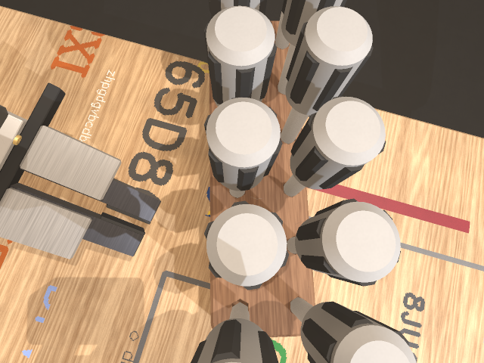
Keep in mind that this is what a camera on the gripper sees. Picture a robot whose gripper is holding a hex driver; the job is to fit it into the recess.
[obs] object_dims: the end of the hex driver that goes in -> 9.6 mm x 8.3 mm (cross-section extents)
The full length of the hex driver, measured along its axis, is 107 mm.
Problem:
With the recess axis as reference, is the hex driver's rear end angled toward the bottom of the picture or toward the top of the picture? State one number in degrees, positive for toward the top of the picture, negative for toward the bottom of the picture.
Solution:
-1

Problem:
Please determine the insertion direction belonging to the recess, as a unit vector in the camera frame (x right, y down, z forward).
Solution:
[-0.03, 0.22, 0.98]

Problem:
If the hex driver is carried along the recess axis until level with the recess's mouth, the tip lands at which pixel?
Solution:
(239, 308)

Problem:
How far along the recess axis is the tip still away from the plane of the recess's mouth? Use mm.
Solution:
Can't tell exactly from nearly end-on: roughly 0 to 11 mm. A look from the side would help.

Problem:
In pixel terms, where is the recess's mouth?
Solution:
(240, 308)

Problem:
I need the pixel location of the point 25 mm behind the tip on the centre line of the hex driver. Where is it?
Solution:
(239, 323)

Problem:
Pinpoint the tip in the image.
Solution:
(240, 311)

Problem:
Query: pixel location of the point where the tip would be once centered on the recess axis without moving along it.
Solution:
(240, 311)

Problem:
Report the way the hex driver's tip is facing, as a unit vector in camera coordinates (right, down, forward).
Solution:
[0.01, 0.20, 0.98]

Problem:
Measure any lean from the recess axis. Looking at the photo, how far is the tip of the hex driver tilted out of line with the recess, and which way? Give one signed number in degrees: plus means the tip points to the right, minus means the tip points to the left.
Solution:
2°

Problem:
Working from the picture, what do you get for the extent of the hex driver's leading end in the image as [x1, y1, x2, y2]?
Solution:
[233, 303, 246, 319]
